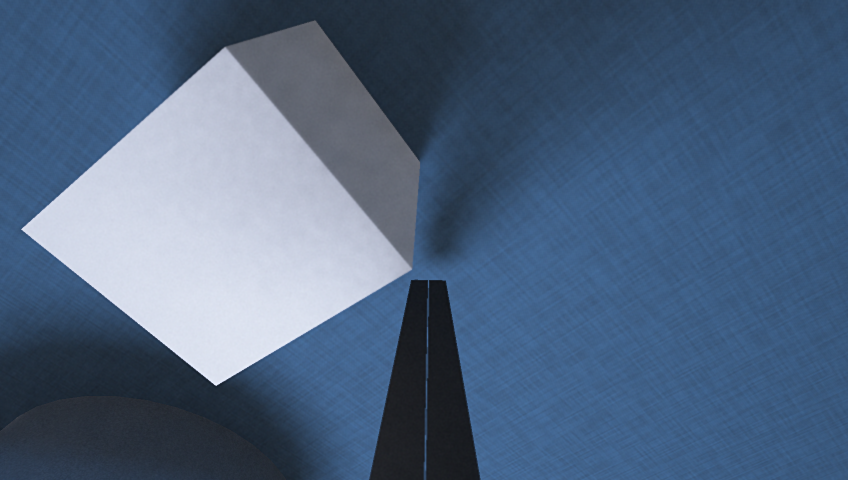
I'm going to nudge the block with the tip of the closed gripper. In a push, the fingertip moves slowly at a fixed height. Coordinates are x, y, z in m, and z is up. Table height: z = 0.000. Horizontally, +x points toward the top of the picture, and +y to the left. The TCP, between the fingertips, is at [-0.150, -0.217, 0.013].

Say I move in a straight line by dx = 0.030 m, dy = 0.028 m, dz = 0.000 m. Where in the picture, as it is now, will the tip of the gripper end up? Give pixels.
[297, 181]

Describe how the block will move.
It slides along with almost no turn.

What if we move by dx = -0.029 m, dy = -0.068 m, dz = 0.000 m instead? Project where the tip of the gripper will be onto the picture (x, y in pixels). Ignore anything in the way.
[678, 383]

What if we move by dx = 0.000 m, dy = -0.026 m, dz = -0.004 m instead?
[531, 287]
